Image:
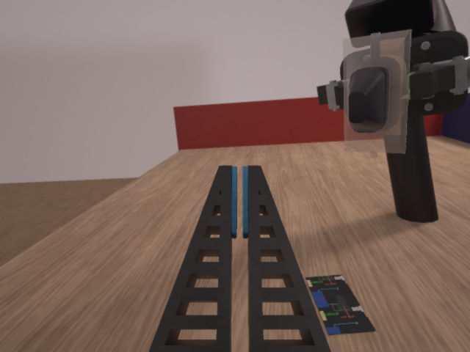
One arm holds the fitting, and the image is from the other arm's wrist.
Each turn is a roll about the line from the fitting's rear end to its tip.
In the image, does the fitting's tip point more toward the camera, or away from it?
Toward

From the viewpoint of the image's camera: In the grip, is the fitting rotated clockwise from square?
Yes
